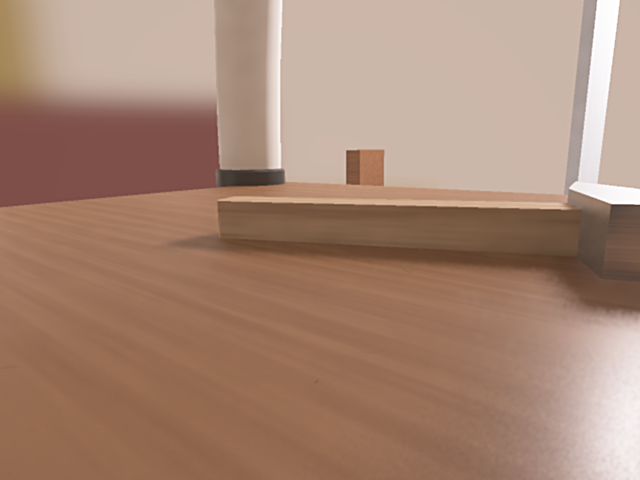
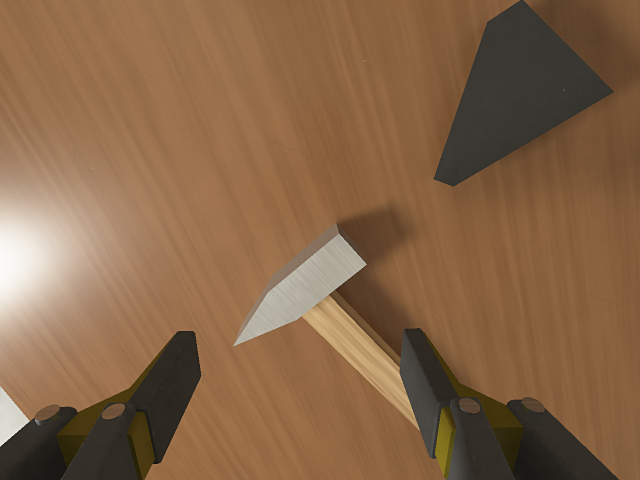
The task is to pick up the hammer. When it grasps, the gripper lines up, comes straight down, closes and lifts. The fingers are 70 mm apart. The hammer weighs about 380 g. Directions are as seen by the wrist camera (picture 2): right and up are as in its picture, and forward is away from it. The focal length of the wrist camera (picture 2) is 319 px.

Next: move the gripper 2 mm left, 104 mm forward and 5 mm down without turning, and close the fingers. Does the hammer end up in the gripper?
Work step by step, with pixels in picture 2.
Open fingertips: (254, 306) and (358, 305)
Their height above the table: 0 mm
Way in: a finger hits the hammer at (238, 340).
Answer: No
